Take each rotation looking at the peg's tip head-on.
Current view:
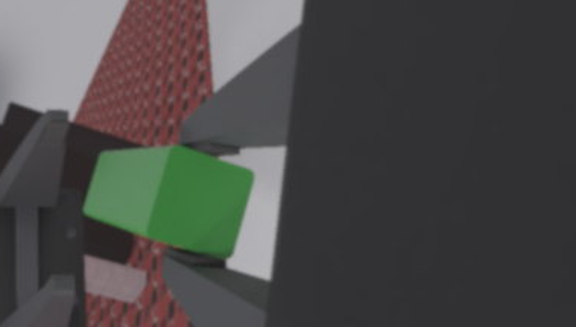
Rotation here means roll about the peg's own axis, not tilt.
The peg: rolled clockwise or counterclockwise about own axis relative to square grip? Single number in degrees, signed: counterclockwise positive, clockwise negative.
9

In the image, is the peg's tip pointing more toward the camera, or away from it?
Away
